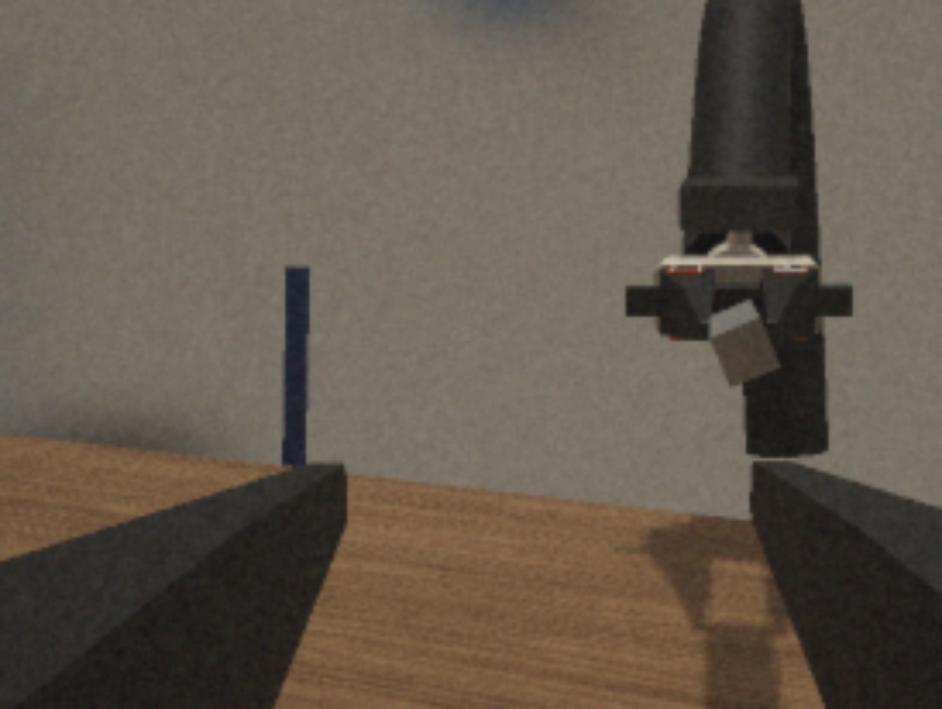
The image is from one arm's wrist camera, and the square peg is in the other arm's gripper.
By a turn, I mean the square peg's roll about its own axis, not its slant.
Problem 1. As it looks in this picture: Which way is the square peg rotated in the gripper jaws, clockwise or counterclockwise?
counterclockwise

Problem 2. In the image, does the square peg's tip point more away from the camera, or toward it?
toward
